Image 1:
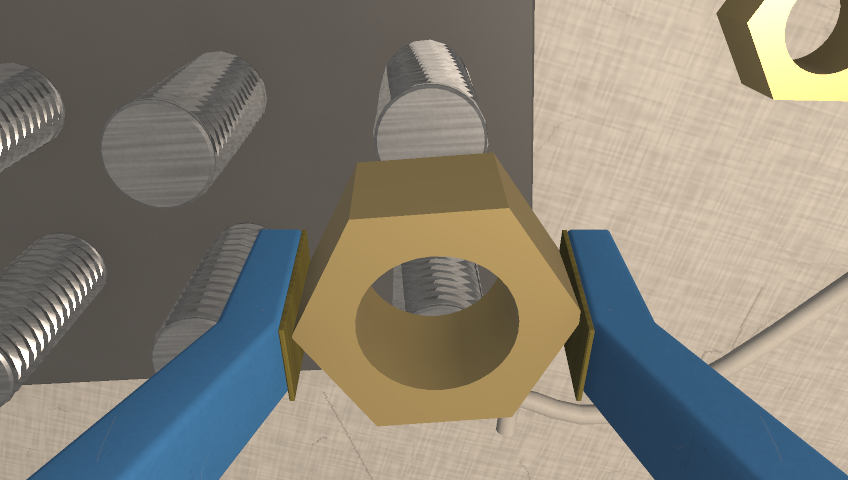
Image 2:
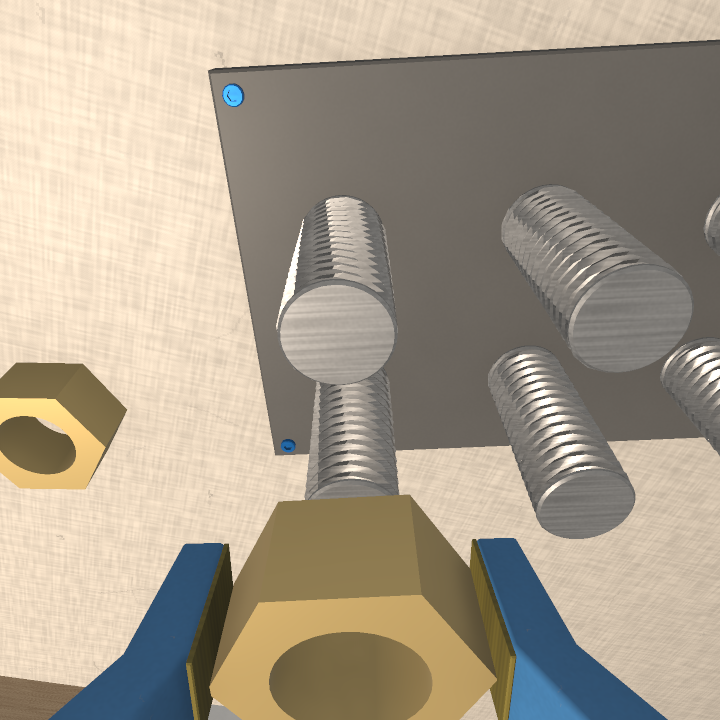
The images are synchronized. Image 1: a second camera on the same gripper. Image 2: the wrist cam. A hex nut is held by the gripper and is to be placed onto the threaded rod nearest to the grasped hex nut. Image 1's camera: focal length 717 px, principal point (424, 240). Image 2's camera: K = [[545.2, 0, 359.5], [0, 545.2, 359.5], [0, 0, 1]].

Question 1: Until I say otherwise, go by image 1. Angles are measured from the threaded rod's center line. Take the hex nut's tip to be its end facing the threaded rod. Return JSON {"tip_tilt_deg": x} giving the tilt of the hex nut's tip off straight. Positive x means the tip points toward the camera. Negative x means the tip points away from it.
{"tip_tilt_deg": 5}
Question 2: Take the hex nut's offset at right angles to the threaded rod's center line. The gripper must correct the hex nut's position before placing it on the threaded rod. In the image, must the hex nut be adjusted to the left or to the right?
To the right
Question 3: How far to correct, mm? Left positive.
-1.2 mm
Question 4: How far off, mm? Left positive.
1.2 mm
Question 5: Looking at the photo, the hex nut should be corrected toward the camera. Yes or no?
Yes
